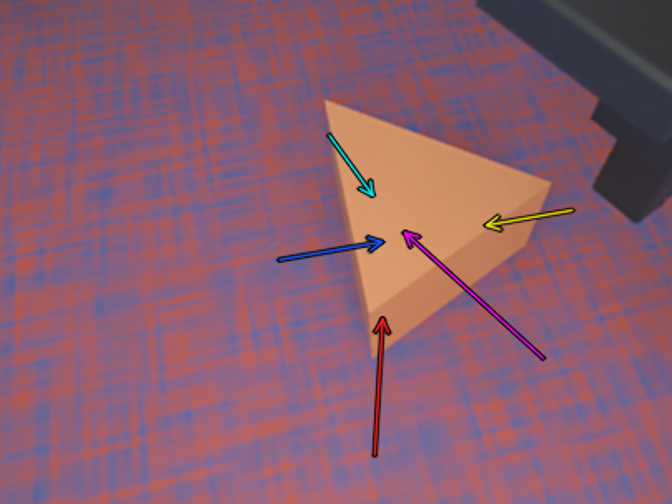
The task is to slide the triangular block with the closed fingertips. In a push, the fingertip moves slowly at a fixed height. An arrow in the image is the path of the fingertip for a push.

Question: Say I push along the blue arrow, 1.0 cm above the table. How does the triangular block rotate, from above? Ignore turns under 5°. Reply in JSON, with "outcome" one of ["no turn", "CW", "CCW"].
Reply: {"outcome": "no turn"}
